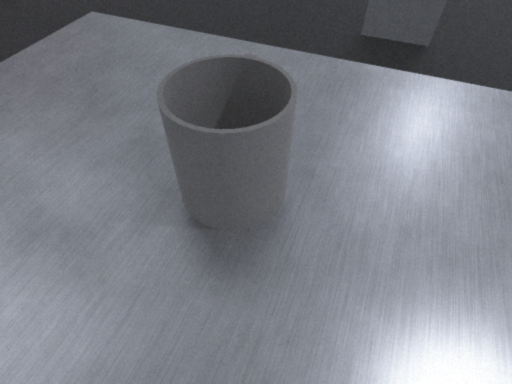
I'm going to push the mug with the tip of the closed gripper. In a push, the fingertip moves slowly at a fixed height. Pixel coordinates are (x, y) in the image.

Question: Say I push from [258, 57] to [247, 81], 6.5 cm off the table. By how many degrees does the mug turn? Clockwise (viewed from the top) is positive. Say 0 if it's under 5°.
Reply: 0

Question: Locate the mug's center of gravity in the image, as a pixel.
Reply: [233, 147]
